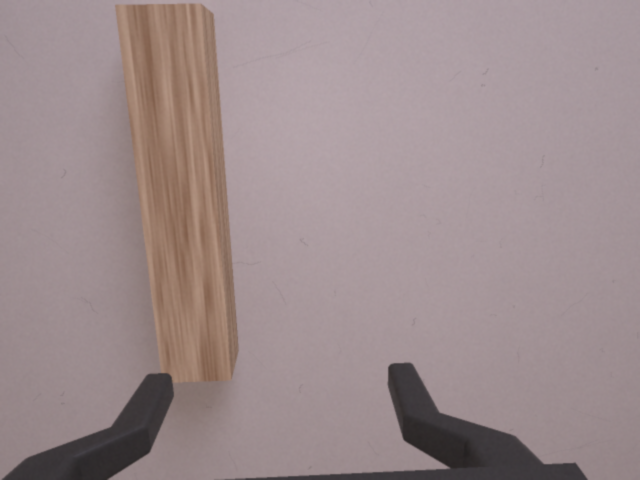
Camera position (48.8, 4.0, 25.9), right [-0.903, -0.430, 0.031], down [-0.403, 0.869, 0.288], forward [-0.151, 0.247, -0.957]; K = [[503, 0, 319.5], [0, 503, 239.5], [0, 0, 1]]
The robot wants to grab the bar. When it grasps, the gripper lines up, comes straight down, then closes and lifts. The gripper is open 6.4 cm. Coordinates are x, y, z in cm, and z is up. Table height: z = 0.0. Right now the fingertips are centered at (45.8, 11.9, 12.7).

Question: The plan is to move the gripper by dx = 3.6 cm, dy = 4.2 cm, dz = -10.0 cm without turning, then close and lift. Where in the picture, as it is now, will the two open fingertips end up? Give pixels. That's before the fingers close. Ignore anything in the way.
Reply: (123, 314) and (252, 309)

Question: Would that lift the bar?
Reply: Yes.

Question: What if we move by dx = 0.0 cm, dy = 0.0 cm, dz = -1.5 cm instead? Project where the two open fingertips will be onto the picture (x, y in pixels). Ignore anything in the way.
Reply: (184, 360) and (380, 352)

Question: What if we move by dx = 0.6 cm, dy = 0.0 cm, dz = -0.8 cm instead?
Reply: (159, 364) and (365, 355)

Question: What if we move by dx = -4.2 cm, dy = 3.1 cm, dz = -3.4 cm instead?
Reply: (267, 438) and (431, 431)

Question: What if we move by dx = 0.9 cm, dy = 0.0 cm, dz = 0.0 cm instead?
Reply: (143, 375) and (360, 365)

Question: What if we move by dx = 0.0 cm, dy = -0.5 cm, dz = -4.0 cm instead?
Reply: (204, 315) and (376, 308)

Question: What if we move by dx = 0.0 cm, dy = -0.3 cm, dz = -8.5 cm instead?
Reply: (221, 275) and (361, 269)

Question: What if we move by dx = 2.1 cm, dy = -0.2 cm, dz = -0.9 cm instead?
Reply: (118, 341) and (326, 332)

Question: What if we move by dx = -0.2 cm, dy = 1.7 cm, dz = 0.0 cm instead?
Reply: (158, 431) and (367, 422)
